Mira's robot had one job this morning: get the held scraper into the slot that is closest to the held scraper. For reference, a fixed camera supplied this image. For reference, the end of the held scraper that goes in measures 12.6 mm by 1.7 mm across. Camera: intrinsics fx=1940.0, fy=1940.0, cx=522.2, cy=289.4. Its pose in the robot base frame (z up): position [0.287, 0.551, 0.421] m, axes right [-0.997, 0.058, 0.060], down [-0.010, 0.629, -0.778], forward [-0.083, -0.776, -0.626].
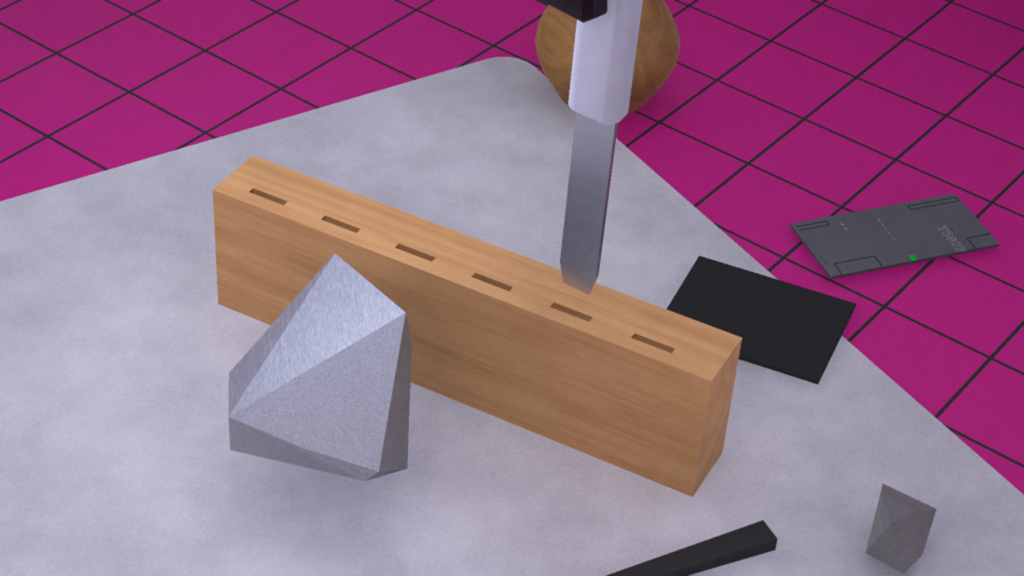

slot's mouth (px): [571, 312]
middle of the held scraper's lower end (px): [576, 287]
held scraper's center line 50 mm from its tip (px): [592, 159]
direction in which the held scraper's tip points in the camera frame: [-0.07, 0.73, 0.68]
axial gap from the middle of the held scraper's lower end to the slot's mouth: 7.5 mm
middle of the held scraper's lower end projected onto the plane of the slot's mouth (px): [574, 307]
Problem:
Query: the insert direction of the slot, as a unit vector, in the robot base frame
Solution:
[0.00, 0.00, -1.00]
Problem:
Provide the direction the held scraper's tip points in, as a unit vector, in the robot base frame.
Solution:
[0.00, -0.07, -1.00]
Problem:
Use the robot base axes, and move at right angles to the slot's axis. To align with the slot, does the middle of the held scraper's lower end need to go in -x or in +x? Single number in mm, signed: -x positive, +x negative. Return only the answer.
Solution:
-1.3
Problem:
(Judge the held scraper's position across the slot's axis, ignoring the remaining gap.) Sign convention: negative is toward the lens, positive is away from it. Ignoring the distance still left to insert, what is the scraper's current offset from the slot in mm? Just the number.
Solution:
2.6
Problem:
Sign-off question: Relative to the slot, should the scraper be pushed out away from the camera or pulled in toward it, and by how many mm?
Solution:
In toward the camera, 2.6 mm
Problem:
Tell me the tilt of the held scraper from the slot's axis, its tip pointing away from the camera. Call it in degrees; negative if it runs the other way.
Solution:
3.9
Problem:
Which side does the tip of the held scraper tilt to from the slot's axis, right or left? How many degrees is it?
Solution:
left, 0.8°
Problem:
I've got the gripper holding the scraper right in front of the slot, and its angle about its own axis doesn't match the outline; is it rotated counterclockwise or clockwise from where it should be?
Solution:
It's rotated 4.6° clockwise from where it should be.
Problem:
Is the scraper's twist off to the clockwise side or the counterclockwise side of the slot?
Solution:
clockwise
